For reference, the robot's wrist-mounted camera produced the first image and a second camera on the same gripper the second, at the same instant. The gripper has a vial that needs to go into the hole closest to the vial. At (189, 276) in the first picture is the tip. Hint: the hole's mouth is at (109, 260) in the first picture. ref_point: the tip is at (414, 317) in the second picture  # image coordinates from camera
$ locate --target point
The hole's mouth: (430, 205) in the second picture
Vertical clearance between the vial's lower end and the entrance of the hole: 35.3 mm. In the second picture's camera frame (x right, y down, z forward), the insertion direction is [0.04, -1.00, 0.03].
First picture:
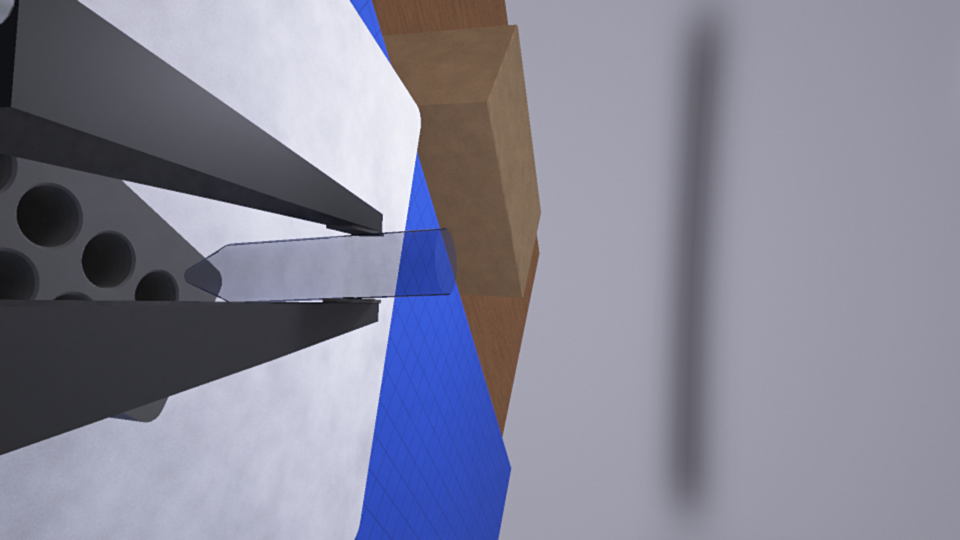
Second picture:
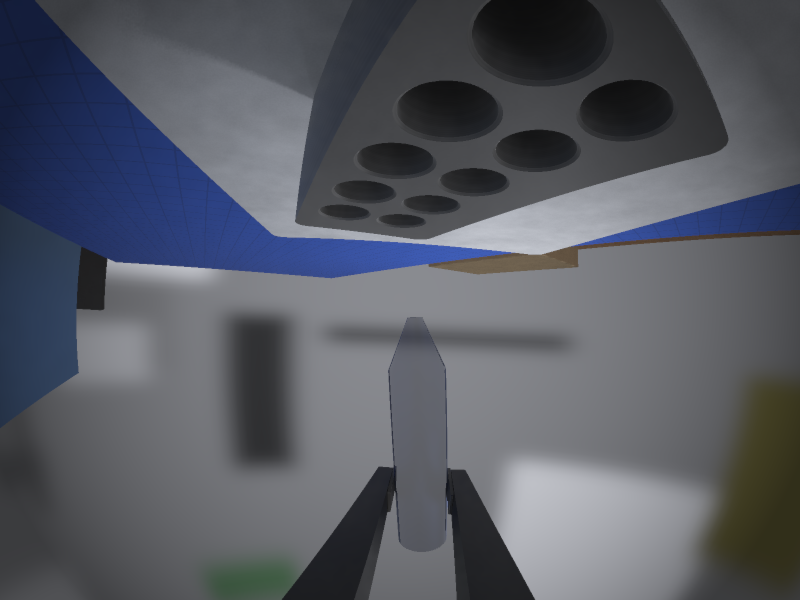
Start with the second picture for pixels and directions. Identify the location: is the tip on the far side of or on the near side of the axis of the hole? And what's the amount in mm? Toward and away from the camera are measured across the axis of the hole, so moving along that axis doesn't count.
near side, 4.9 mm

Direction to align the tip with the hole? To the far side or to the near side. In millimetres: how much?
far side, 4.9 mm

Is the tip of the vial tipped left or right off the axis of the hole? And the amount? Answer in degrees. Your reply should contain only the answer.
left, 4.9 degrees

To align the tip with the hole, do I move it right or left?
right

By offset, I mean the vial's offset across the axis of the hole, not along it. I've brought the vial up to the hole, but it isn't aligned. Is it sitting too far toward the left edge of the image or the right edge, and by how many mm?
The left edge, 3.8 mm
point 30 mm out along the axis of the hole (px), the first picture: (188, 263)
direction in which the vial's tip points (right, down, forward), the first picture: [-0.96, 0.05, 0.26]
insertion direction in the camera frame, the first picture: [-0.96, -0.04, 0.27]
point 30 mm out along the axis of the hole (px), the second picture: (428, 299)
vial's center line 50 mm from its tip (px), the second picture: (420, 473)
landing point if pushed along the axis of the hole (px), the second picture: (418, 200)
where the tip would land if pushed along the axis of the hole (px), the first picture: (94, 271)

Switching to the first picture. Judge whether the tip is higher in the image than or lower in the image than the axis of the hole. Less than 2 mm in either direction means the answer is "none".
lower
